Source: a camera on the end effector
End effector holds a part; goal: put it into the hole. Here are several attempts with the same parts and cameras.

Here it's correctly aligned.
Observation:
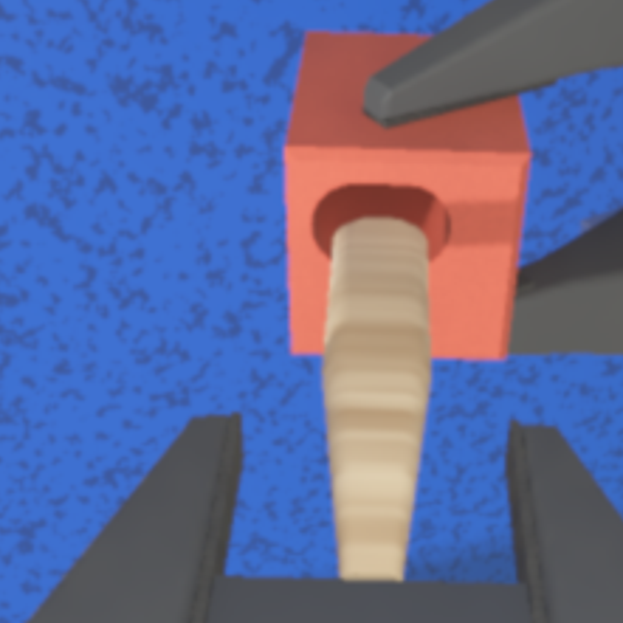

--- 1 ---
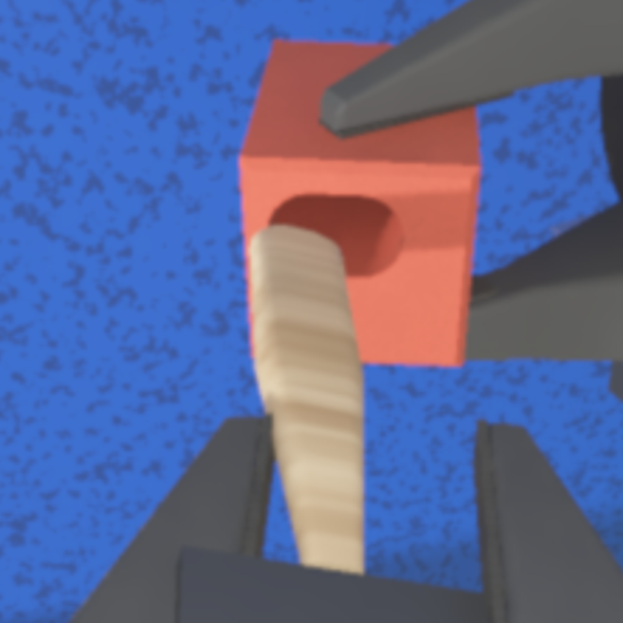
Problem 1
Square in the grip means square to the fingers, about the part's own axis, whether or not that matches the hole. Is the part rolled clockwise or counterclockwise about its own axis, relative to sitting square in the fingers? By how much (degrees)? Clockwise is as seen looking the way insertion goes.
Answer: clockwise, 16 degrees

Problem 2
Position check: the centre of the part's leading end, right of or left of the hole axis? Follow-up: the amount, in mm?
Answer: left, 5.8 mm

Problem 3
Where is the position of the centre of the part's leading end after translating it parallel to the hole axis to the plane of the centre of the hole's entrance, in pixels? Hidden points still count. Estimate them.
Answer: [296, 229]

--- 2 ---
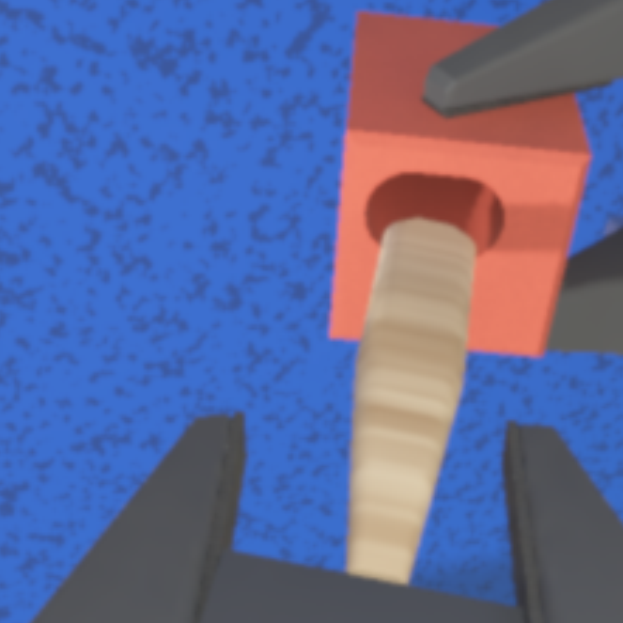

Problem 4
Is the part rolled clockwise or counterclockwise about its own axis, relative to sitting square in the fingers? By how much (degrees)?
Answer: clockwise, 8 degrees

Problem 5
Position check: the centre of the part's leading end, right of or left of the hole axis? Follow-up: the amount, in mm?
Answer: left, 0.5 mm

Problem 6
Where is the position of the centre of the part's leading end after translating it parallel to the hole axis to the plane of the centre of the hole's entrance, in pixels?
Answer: [431, 228]

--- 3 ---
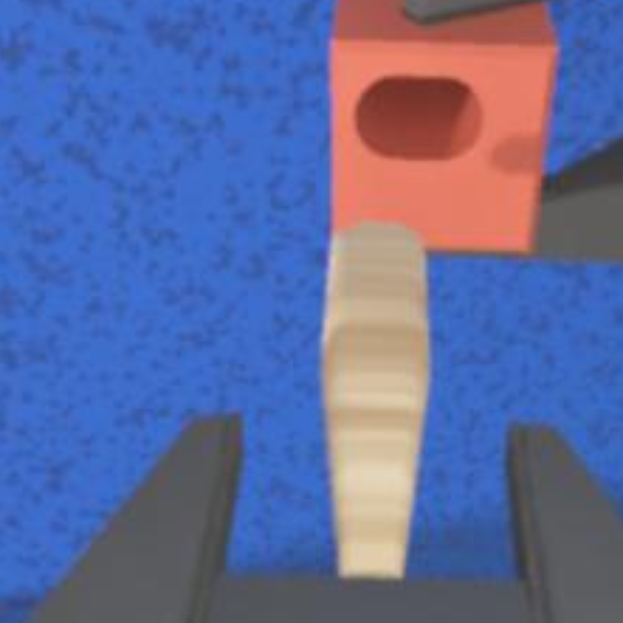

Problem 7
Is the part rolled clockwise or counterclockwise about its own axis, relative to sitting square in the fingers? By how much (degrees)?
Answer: 0 degrees

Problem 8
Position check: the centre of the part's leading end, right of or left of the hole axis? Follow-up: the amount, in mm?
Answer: left, 6.1 mm

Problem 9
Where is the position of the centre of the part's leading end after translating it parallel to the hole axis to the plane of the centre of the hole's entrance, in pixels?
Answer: [380, 162]

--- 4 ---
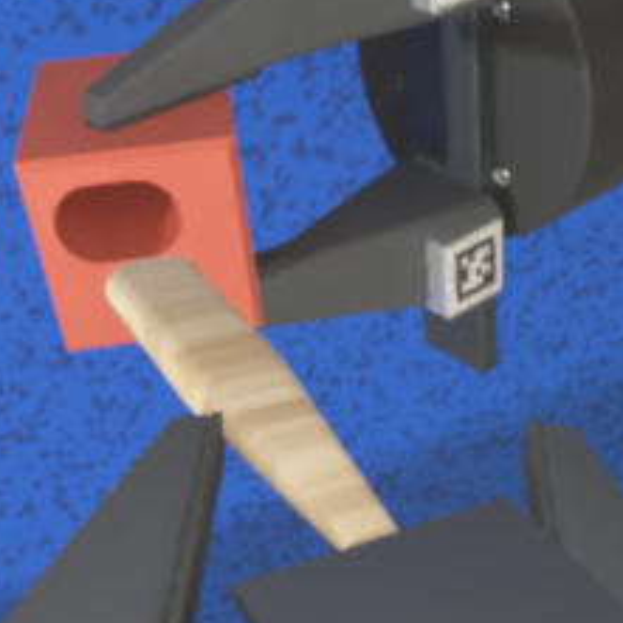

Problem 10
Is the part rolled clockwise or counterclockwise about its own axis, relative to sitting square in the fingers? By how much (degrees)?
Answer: counterclockwise, 2 degrees

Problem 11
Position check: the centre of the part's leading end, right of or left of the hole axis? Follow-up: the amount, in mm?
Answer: right, 4.1 mm

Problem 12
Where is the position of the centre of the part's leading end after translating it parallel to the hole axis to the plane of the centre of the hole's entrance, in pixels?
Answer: [145, 198]

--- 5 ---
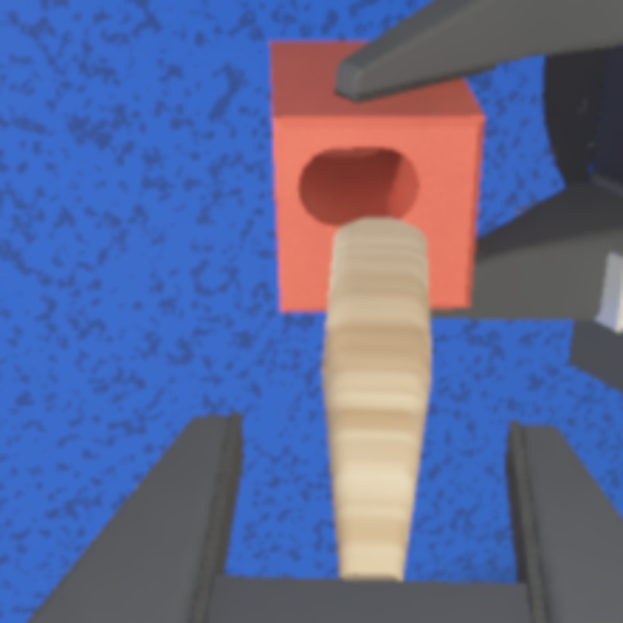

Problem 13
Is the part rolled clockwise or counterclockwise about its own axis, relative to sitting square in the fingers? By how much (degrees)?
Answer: 0 degrees

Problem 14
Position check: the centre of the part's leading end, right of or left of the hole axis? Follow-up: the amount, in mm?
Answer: right, 1.8 mm

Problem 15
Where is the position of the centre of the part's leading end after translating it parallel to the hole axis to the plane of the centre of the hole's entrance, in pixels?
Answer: [364, 163]

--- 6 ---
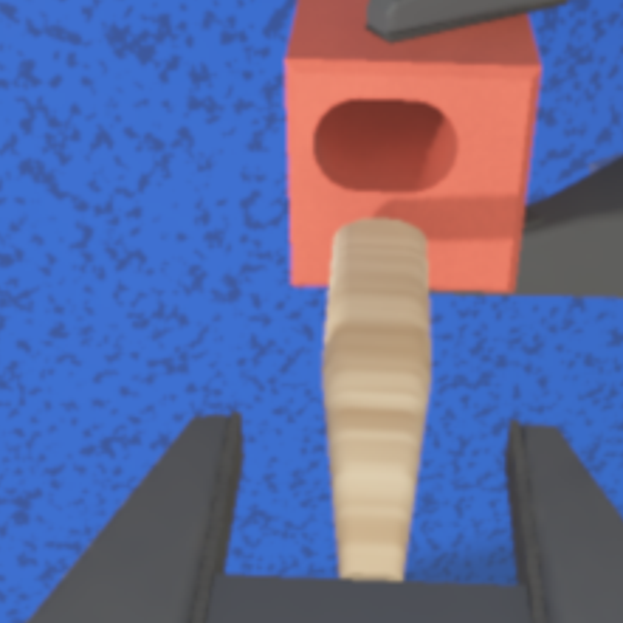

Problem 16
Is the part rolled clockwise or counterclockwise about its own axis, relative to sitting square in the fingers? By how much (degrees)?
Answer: clockwise, 1 degree

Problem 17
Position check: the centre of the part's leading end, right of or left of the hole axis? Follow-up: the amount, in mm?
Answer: left, 0.3 mm

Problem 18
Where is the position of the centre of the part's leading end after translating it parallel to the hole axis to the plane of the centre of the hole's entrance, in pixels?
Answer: [381, 221]

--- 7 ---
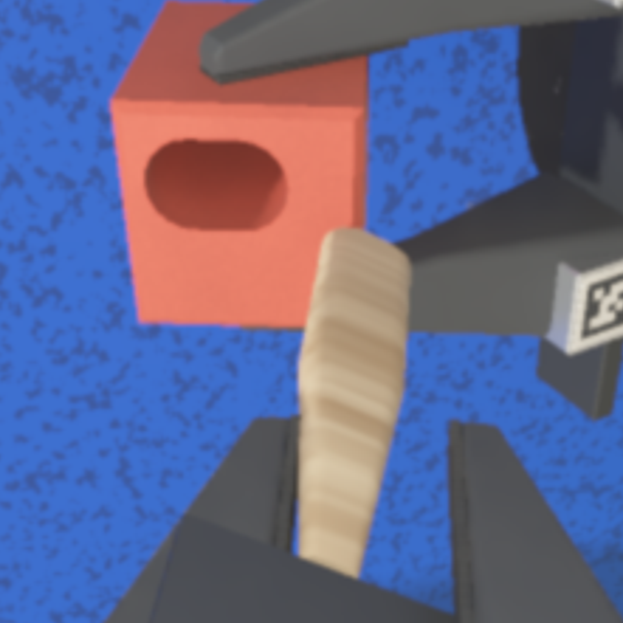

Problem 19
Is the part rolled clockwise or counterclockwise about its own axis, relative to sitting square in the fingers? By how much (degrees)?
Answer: clockwise, 24 degrees

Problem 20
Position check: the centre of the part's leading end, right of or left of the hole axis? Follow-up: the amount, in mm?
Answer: right, 22.9 mm

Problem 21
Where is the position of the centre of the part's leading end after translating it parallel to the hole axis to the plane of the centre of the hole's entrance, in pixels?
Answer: [367, 245]
